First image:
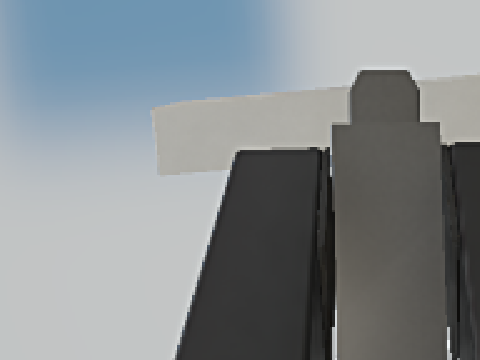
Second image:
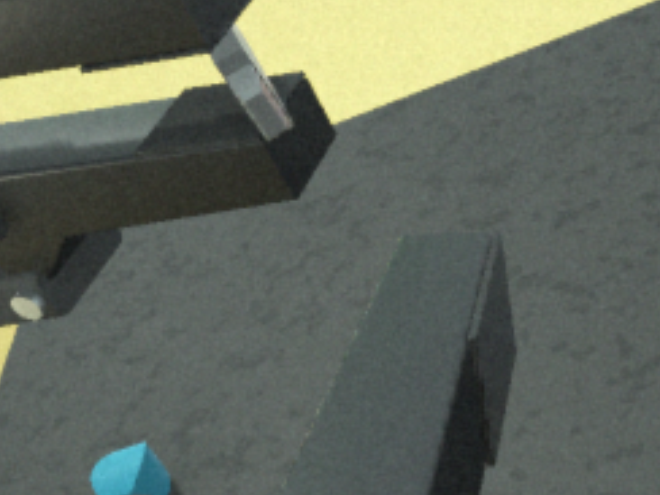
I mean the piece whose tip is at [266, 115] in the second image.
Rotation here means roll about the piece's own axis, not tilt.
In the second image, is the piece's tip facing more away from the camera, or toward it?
toward
